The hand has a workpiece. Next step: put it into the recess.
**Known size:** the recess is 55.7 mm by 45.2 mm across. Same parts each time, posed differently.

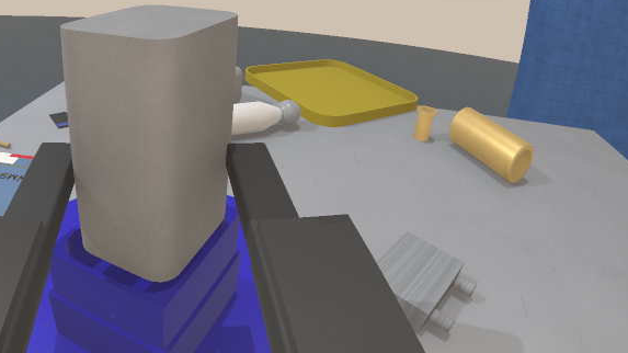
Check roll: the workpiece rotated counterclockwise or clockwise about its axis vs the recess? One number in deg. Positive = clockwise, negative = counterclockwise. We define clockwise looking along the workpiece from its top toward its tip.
0
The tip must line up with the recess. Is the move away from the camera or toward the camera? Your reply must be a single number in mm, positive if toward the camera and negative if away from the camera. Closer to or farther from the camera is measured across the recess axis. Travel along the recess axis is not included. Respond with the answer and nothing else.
+1
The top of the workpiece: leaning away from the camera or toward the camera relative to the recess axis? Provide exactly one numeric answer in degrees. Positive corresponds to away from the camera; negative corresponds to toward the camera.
0
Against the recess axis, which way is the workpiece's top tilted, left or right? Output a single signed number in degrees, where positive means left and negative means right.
0
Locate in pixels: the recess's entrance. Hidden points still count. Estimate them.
[149, 230]

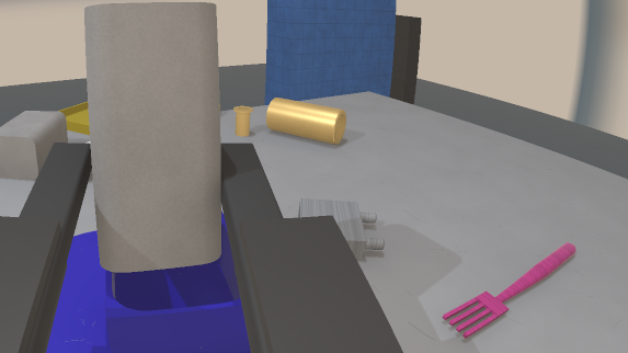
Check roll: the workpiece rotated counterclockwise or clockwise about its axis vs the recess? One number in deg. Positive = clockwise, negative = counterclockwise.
-3
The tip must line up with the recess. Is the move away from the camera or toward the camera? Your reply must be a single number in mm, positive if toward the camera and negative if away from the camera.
+2
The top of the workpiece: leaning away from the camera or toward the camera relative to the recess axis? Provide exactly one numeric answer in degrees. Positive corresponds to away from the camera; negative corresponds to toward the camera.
+10
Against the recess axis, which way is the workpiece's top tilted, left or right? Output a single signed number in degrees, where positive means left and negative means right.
+1
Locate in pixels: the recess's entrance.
[174, 256]

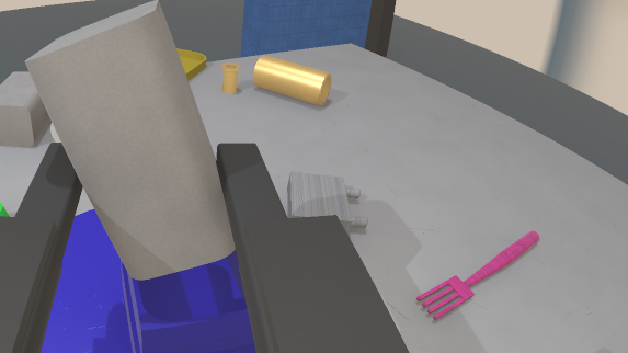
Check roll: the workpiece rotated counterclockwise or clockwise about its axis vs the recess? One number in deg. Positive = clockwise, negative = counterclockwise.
+10
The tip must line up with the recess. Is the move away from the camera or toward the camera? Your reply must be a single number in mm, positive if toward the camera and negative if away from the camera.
-1
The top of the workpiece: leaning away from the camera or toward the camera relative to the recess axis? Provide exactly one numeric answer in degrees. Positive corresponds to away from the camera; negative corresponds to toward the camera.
+5
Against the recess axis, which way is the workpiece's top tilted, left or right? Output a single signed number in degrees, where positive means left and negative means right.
+21
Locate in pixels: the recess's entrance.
[192, 261]

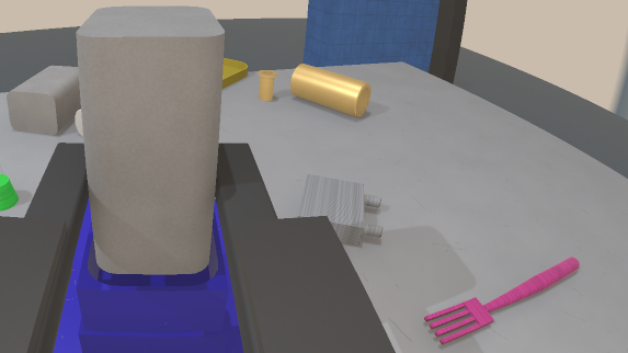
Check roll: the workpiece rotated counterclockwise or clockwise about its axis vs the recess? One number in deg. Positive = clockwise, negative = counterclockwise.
0
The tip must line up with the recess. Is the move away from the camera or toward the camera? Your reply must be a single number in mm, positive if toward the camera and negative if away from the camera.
0
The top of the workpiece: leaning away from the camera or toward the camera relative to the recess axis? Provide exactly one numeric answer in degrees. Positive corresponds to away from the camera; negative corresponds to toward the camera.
0
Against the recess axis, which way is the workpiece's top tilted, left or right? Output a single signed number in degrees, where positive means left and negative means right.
0
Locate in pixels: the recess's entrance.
[153, 232]

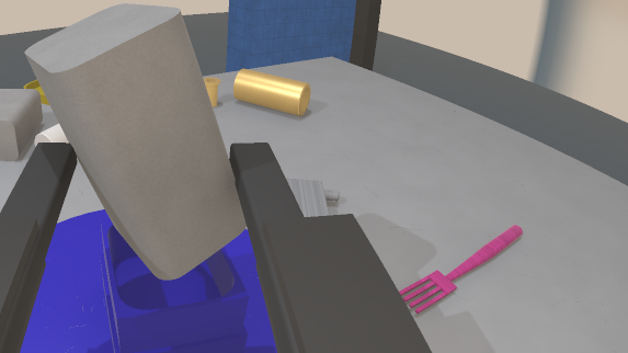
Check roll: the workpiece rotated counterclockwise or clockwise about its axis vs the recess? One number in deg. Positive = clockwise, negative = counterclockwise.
-17
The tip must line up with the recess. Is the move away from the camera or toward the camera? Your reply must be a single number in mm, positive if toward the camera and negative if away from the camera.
-3
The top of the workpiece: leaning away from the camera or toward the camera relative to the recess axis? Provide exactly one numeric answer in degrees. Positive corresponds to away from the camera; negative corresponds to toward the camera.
-5
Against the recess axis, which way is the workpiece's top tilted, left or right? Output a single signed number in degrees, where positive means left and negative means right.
+19
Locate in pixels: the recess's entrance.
[166, 255]

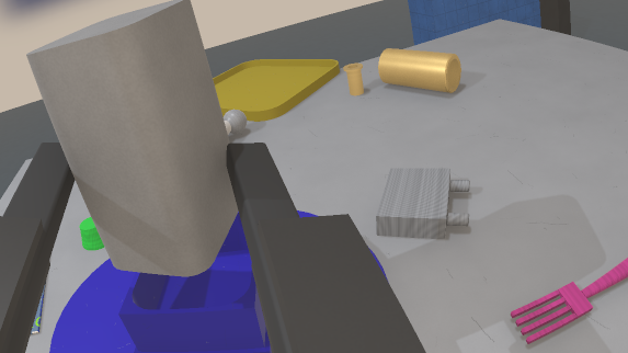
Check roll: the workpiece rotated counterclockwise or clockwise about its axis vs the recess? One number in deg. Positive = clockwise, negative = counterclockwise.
+13
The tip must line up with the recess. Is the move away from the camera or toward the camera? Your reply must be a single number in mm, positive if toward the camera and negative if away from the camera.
-4
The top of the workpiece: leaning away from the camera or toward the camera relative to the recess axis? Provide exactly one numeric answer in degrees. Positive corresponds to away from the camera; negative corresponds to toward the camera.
0
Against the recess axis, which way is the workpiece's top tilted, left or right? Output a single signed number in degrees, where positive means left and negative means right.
0
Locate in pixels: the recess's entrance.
[196, 257]

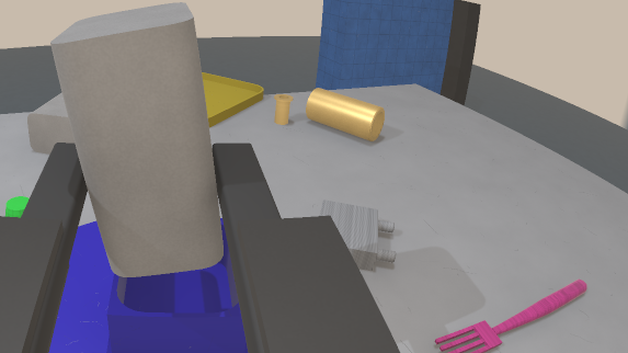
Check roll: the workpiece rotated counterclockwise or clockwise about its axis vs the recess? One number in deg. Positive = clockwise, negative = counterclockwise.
-2
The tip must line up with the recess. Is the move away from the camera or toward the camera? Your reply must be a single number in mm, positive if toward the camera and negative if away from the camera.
-1
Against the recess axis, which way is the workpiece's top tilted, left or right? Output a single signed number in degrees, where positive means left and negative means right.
+9
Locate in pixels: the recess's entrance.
[179, 260]
